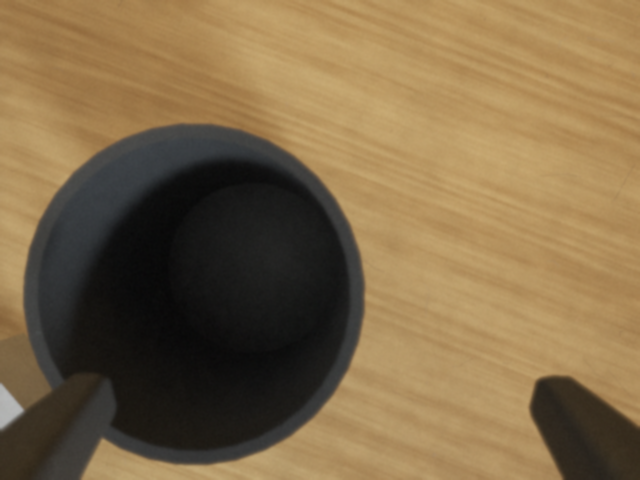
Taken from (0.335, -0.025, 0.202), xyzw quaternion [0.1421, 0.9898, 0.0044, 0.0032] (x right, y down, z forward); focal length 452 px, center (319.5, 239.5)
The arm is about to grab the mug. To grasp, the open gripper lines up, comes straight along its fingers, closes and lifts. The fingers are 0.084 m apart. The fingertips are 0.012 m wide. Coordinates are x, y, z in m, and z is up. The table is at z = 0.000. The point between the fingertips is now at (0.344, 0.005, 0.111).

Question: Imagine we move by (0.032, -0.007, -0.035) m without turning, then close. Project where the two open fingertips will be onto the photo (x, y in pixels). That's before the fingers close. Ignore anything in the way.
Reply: (54, 356) and (355, 357)

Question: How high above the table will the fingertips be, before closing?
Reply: 0.076 m

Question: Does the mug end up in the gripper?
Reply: Yes

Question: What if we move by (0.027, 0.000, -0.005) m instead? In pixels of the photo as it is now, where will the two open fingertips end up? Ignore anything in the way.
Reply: (2, 420) and (399, 422)

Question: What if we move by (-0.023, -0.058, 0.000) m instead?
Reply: (140, 80) and (562, 80)

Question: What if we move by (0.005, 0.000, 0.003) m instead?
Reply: (79, 405) and (511, 407)

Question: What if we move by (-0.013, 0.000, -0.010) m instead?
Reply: (191, 360) and (567, 361)

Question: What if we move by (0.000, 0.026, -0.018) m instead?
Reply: (179, 470) and (526, 472)

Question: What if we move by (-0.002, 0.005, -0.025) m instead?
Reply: (170, 374) and (498, 375)

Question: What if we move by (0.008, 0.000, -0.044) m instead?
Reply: (155, 349) and (436, 349)
